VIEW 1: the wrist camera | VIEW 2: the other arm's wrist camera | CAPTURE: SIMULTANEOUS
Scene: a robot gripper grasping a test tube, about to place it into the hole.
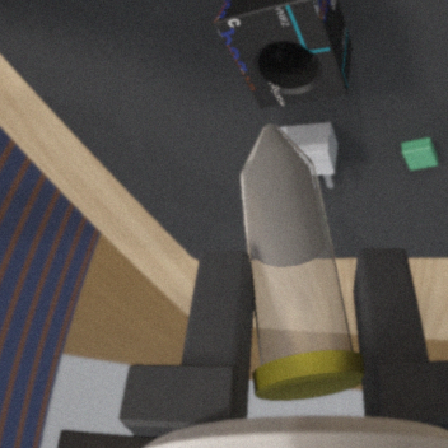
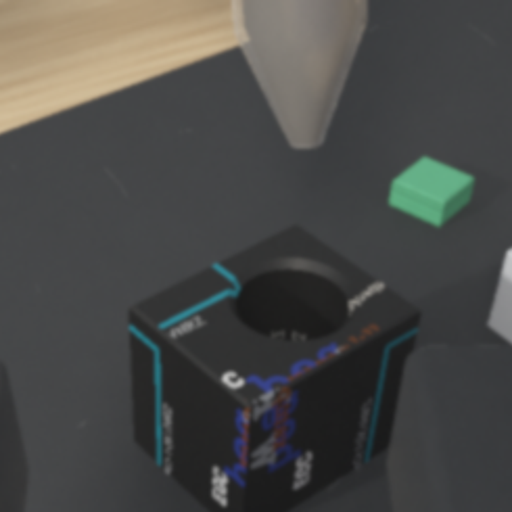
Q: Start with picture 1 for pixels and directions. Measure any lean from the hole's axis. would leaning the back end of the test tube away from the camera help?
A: yes
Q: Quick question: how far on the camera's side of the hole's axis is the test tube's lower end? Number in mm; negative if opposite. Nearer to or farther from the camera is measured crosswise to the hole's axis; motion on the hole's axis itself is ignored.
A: 0.3
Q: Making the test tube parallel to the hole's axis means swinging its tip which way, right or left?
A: right
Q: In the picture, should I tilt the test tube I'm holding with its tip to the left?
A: No
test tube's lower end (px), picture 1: (271, 130)
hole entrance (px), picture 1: (287, 68)
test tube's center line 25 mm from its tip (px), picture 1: (279, 181)
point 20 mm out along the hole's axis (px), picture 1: (279, 98)
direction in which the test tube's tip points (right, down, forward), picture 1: [-0.14, -0.91, 0.39]
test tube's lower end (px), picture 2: (306, 143)
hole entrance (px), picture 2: (292, 297)
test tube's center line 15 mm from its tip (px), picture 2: (302, 65)
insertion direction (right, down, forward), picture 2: [0.00, 0.66, 0.76]
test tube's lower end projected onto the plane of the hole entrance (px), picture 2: (291, 298)
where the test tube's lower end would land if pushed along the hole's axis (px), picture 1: (287, 68)
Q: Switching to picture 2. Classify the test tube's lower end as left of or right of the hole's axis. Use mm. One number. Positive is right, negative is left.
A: -0.2
